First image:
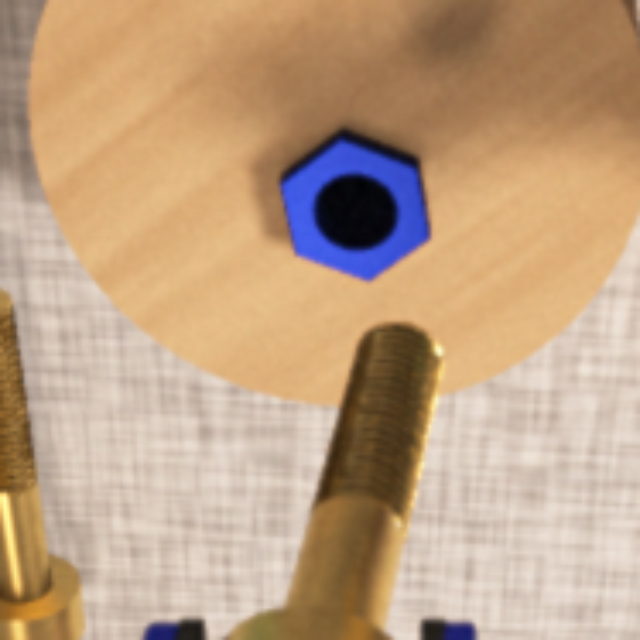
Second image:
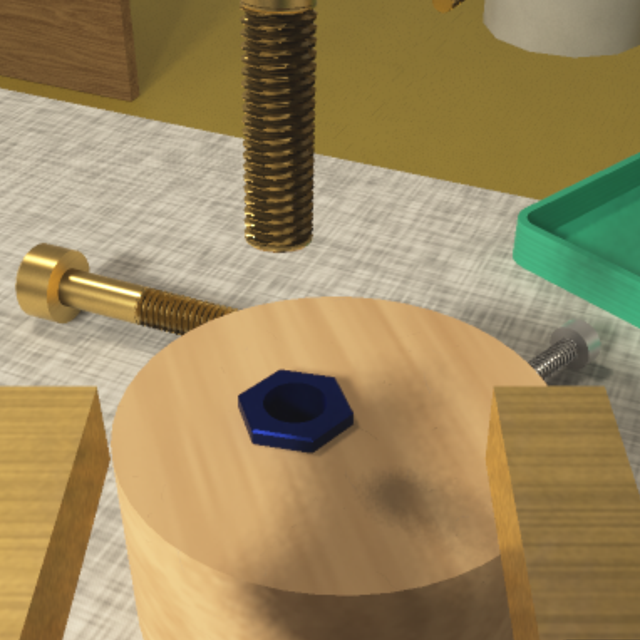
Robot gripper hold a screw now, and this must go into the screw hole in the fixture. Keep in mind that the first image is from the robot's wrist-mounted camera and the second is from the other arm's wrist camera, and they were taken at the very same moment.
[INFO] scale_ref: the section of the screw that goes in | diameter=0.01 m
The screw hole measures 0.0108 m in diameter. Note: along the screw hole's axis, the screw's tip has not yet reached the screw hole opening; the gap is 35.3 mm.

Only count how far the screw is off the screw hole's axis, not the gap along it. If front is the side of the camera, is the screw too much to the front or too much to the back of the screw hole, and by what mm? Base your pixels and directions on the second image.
Too much to the front, 6.6 mm.
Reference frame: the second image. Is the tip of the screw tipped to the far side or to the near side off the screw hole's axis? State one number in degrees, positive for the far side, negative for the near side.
-6
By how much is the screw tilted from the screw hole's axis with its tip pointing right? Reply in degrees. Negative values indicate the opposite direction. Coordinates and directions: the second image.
-1
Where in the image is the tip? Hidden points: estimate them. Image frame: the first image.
x=400, y=357
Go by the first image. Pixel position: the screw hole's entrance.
x=355, y=212
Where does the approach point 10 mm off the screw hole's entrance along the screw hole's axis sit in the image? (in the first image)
x=350, y=251
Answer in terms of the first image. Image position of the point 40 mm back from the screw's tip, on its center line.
x=342, y=585
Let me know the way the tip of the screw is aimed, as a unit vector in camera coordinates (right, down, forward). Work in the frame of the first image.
[0.10, -0.65, 0.75]
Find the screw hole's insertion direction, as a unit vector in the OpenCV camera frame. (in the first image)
[0.00, -0.64, 0.77]
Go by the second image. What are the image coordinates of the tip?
x=278, y=239
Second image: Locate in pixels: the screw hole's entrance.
x=295, y=402
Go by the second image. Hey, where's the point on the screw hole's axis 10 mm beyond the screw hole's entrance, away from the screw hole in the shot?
x=294, y=354
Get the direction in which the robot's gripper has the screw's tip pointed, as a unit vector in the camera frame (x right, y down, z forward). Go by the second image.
[-0.04, 0.83, 0.55]
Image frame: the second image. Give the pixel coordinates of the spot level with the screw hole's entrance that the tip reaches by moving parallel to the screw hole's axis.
x=283, y=428
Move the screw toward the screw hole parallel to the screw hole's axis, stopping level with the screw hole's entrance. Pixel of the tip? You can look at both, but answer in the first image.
x=410, y=208
